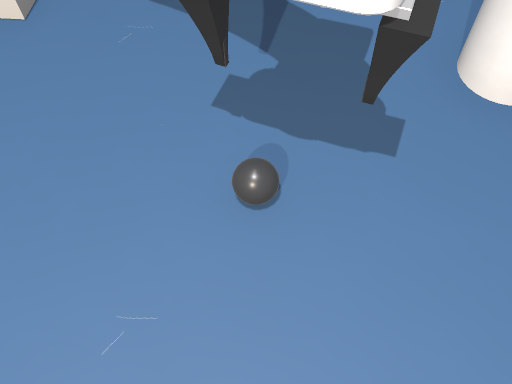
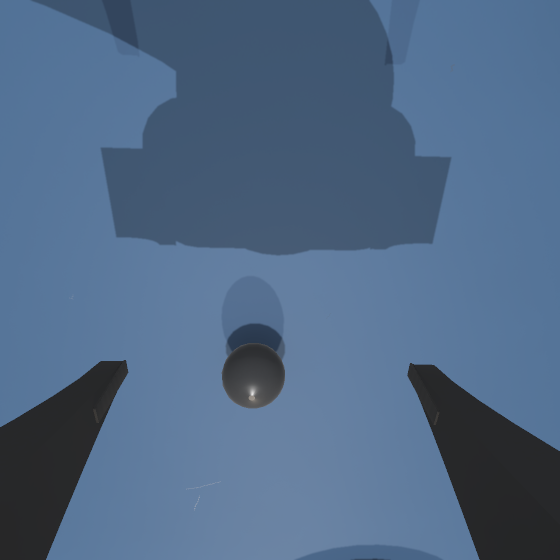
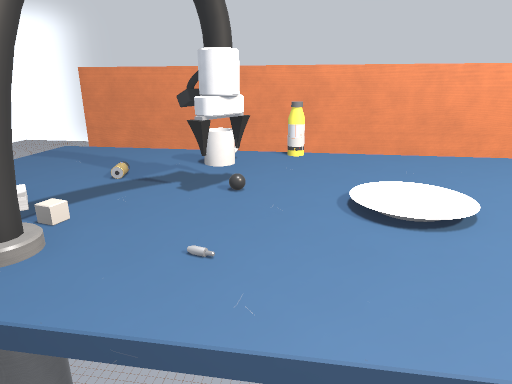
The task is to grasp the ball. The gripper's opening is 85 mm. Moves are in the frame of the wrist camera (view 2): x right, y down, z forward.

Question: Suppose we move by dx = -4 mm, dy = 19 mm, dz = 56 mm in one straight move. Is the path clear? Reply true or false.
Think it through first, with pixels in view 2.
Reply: Path of the gripper's tip: [269, 367] to [264, 376]
Height above the table: 65 mm to 21 mm
Nothing is in the way.
Answer: true
